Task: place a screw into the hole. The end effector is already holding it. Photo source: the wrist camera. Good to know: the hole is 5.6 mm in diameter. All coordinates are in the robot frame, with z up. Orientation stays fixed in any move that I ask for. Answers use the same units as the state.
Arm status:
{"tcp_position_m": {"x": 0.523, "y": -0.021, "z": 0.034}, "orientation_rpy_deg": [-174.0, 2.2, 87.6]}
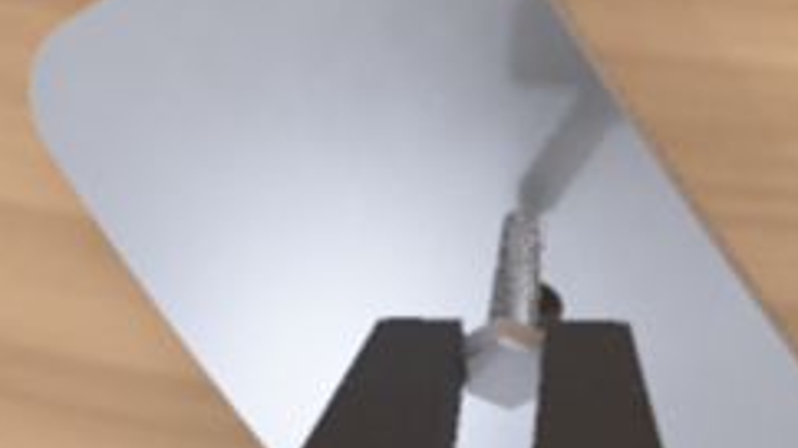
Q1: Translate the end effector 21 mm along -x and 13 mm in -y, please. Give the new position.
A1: {"x": 0.502, "y": -0.034, "z": 0.034}

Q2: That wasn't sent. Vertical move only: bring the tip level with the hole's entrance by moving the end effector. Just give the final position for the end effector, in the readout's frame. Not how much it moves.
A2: {"x": 0.523, "y": -0.021, "z": 0.031}
